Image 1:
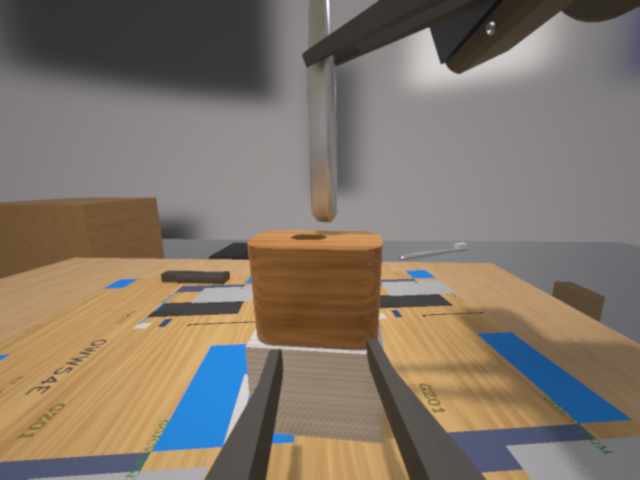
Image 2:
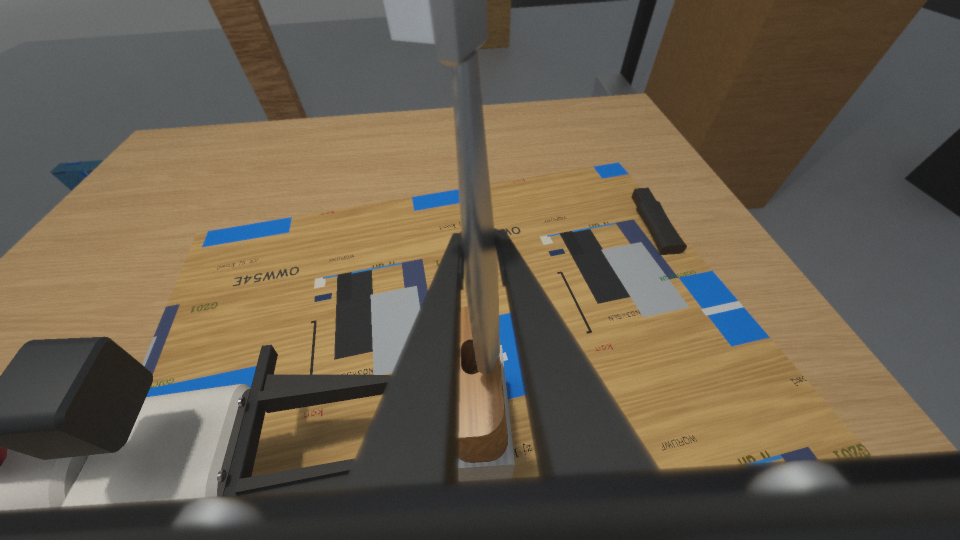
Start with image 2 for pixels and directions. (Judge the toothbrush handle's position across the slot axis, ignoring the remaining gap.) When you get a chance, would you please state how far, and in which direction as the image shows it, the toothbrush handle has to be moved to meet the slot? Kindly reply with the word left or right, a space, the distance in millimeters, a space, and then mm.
left 6.8 mm

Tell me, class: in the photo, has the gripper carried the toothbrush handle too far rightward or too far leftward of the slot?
It has carried it too far rightward.

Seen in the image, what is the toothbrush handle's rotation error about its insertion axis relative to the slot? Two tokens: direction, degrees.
clockwise 29

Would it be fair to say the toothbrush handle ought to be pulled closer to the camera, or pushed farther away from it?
pushed

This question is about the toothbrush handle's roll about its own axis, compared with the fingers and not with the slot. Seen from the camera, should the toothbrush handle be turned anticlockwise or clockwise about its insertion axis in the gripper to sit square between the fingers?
Anticlockwise

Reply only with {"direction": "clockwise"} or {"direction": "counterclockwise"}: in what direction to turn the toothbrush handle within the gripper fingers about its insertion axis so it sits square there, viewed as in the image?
{"direction": "counterclockwise"}

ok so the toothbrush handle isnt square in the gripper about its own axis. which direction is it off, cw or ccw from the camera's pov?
cw

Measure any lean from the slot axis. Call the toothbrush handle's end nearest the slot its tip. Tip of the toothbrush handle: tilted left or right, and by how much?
Left by 3°
